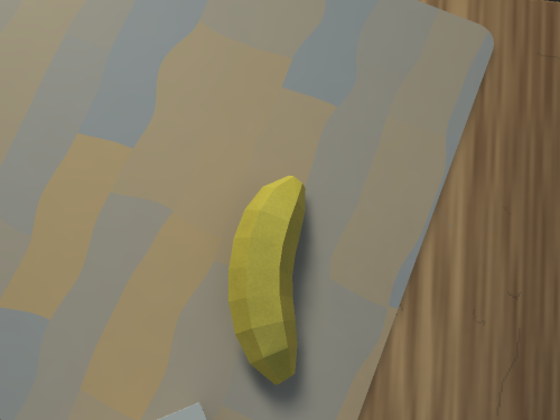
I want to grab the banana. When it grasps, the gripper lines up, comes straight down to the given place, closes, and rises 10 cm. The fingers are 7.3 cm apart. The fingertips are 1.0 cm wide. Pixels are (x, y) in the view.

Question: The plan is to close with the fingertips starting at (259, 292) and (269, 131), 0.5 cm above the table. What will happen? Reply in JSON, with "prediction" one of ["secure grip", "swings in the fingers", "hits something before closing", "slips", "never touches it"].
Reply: {"prediction": "hits something before closing"}
